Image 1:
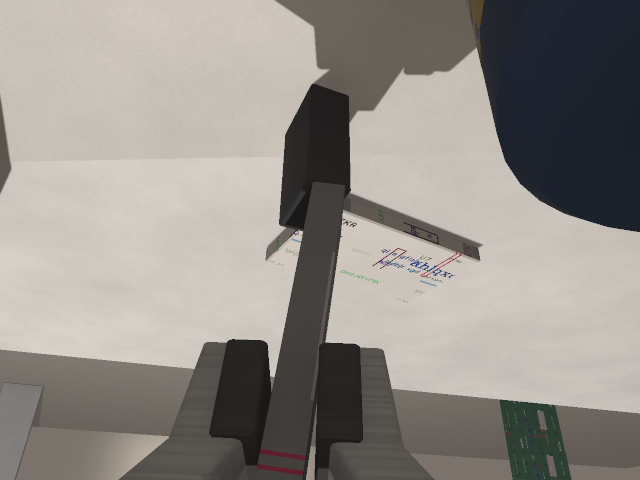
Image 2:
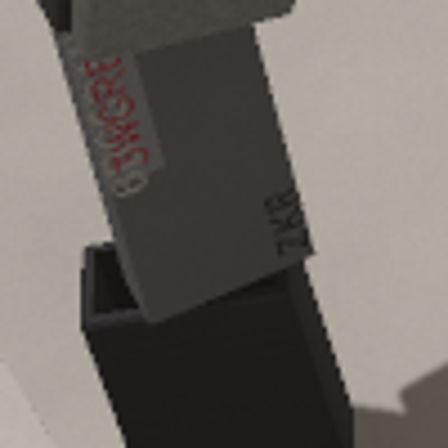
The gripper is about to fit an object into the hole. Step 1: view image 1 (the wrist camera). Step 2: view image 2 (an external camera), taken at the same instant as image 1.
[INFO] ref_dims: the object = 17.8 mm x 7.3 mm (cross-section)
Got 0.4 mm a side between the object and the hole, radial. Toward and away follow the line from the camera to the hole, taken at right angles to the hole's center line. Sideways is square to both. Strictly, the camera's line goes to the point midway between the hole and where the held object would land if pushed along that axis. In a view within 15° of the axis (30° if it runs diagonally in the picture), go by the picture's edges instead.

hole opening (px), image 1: [313, 209]
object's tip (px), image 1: [328, 206]
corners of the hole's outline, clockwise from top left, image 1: [311, 183], [344, 192], [314, 231], [284, 224]
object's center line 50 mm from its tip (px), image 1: [293, 414]
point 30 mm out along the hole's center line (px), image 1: [309, 322]
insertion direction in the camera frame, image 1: [0.02, -0.85, 0.53]
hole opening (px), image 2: [184, 268]
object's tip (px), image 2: [222, 274]
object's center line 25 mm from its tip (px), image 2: [169, 88]
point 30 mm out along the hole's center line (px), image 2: [115, 75]
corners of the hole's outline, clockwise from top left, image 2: [94, 252], [275, 222], [275, 286], [92, 315]
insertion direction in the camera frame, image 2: [0.11, 0.74, 0.66]
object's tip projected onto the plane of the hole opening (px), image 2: [224, 280]
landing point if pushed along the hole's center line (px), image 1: [328, 202]
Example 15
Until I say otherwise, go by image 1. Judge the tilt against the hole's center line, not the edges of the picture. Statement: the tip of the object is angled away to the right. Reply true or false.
true
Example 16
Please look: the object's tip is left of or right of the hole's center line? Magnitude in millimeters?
right, 3.7 mm
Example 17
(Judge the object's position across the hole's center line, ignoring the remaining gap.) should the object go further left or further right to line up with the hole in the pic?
further left
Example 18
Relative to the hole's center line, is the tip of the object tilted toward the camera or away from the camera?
away
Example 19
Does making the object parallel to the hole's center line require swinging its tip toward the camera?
yes
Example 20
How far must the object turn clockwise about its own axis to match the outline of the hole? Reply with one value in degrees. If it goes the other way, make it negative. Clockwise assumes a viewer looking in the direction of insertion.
22
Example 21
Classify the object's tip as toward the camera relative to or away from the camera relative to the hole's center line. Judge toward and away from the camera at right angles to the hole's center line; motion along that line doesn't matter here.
toward
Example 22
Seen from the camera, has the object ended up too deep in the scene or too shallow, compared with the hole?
Too shallow
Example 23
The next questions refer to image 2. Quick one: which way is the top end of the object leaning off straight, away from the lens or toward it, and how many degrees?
Away from the lens, 7°
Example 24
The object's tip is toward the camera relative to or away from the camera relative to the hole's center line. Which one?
toward
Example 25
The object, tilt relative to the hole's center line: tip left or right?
left
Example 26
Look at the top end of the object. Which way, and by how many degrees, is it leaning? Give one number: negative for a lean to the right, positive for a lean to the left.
-3°
